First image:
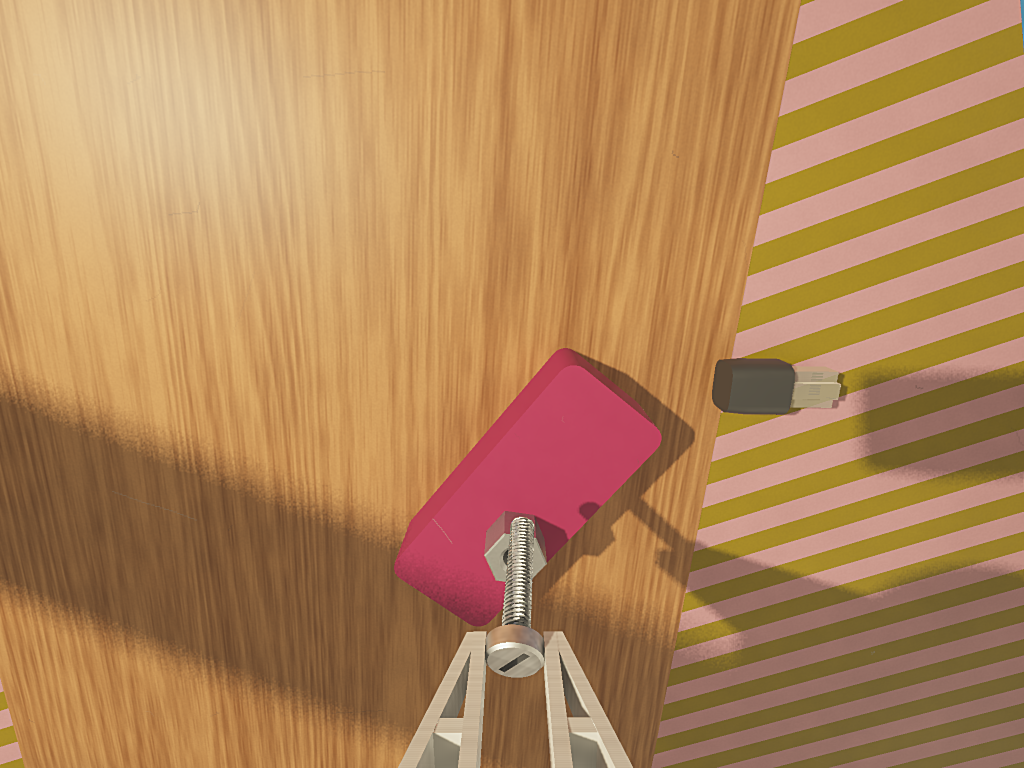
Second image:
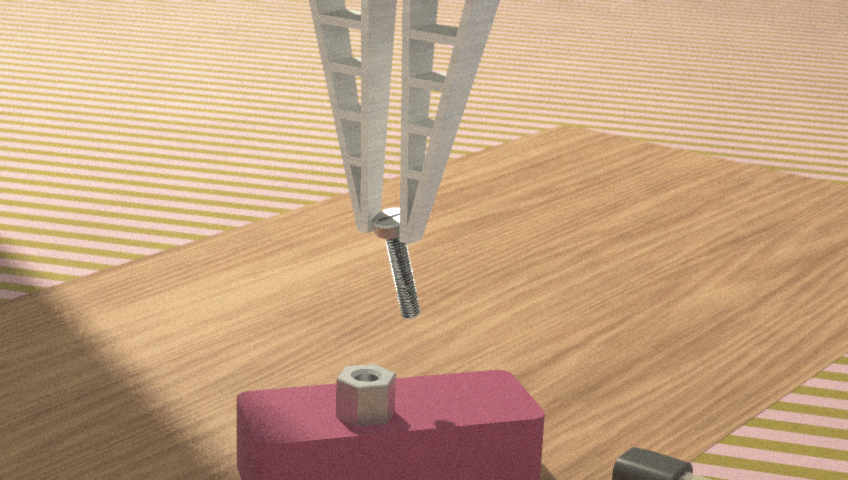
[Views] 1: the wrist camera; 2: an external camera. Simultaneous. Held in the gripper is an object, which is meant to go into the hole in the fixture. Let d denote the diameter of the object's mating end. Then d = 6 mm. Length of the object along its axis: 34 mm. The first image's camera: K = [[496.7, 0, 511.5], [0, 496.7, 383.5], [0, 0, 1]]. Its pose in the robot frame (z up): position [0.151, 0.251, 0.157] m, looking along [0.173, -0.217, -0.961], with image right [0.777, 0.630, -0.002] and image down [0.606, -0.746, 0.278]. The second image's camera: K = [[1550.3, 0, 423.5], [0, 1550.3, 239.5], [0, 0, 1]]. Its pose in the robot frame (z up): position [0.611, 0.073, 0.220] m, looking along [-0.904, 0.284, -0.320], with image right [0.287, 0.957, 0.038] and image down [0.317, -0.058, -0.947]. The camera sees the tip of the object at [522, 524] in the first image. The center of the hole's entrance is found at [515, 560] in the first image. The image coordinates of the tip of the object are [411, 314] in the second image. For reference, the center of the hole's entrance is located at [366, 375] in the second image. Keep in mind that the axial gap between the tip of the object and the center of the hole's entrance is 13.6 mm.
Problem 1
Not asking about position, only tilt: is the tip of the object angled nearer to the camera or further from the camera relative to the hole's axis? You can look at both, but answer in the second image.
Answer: Further

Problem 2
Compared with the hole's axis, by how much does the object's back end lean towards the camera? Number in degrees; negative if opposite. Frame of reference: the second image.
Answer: +11

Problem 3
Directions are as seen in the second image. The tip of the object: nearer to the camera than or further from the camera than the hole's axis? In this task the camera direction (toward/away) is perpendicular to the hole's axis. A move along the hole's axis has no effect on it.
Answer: Further

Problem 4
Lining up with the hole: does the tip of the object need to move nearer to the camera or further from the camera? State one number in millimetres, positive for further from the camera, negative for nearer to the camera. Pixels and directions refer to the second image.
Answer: -15.5

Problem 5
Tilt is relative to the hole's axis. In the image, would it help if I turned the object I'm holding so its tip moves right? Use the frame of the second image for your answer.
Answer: No

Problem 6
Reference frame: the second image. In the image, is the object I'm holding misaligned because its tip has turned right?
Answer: Yes
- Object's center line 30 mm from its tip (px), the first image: [515, 642]
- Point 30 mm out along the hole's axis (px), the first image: [516, 642]
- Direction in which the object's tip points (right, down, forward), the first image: [0.07, -0.53, 0.85]
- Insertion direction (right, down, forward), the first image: [0.00, -0.28, 0.96]
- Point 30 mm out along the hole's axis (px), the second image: [369, 279]
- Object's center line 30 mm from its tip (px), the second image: [393, 228]
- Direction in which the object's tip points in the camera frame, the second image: [0.17, 0.86, 0.49]
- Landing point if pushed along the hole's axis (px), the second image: [409, 355]
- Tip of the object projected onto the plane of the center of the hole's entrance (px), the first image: [521, 497]

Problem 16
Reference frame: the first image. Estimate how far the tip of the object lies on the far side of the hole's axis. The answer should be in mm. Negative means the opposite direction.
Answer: -19.9

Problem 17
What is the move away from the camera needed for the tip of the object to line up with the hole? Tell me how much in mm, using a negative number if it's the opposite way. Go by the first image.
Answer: +19.9
